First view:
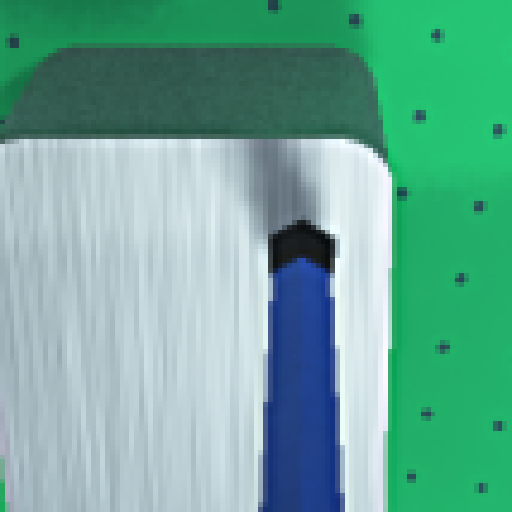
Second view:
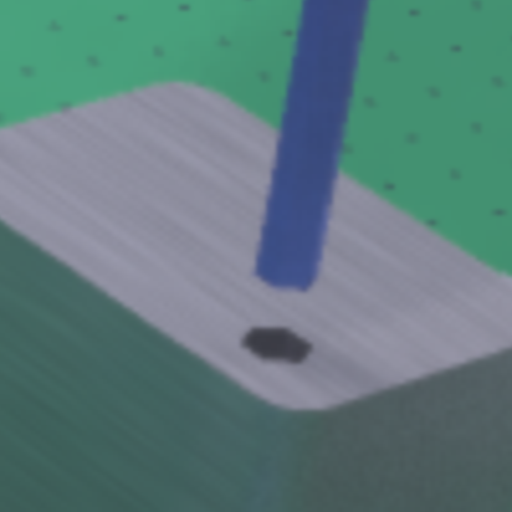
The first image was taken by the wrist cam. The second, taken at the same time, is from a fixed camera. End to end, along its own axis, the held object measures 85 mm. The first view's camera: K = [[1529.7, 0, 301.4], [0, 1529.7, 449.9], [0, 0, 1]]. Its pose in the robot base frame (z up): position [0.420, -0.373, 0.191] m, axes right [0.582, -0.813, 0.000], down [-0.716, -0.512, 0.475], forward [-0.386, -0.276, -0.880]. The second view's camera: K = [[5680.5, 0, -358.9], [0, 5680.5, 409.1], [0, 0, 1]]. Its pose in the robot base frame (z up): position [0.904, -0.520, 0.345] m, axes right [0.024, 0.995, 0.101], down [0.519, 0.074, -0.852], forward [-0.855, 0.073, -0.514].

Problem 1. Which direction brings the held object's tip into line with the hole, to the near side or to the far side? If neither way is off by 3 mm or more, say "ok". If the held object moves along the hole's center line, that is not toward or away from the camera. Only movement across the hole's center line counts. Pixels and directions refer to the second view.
ok
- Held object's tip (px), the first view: [301, 290]
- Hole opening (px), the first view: [301, 255]
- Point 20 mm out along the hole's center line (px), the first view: [301, 332]
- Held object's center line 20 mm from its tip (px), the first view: [301, 375]
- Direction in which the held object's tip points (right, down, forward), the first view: [0.00, -0.47, 0.88]
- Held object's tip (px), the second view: [285, 276]
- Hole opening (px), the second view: [276, 344]
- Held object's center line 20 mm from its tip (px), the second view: [315, 114]
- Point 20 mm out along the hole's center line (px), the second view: [305, 185]
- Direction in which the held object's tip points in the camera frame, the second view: [-0.10, 0.85, 0.51]
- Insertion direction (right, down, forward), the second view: [-0.10, 0.85, 0.51]
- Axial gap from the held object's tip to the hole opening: 8.4 mm
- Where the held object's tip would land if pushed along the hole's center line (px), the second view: [273, 342]
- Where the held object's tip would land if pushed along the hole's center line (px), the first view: [301, 260]
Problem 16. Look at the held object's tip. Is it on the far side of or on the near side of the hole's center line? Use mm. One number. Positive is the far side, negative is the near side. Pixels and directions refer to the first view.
+0.5
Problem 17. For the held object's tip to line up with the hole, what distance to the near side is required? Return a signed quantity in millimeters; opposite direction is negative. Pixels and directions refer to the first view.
+0.5
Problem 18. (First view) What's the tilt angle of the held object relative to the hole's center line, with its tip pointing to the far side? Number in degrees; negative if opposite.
0
